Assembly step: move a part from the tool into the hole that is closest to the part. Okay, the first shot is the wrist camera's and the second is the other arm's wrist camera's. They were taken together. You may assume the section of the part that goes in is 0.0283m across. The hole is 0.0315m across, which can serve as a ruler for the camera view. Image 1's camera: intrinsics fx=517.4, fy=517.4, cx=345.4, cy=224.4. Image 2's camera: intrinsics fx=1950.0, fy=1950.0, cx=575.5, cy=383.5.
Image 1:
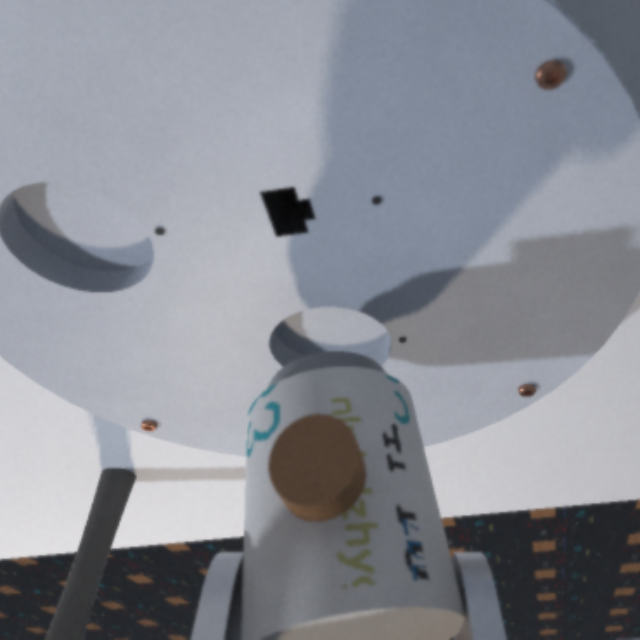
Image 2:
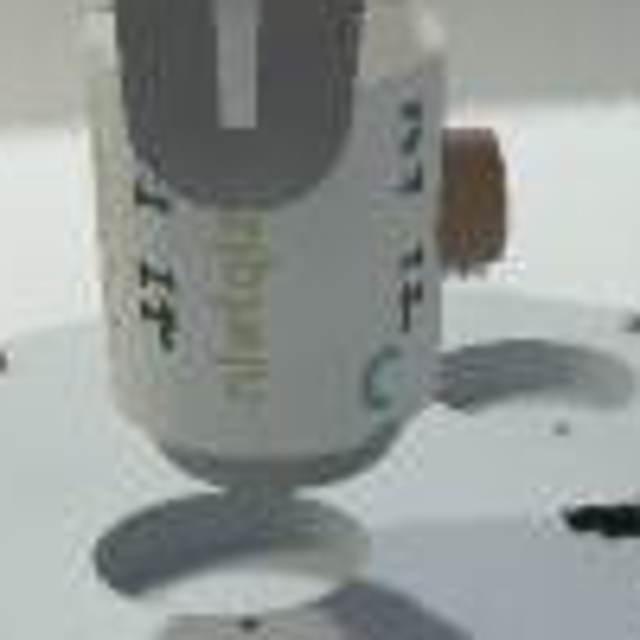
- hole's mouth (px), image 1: (330, 347)
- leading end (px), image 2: (277, 428)
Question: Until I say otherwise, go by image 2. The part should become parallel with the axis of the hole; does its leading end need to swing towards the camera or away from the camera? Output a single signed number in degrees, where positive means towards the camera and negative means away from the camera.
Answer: +7
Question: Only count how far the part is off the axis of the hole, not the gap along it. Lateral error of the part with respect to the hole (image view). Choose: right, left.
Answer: Right
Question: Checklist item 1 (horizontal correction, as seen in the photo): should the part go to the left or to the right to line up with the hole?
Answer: Left
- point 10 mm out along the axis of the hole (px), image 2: (230, 469)
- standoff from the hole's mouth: 15.0 mm
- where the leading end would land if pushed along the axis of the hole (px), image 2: (281, 548)
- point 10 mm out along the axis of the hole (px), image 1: (329, 381)
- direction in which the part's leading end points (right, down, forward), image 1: [-0.12, -0.64, 0.76]
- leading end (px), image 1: (328, 387)
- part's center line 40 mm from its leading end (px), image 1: (350, 595)
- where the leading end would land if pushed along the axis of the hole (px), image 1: (329, 333)
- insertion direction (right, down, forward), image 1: [0.01, -0.65, 0.76]
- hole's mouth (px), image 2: (233, 548)
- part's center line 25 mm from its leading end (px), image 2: (271, 224)
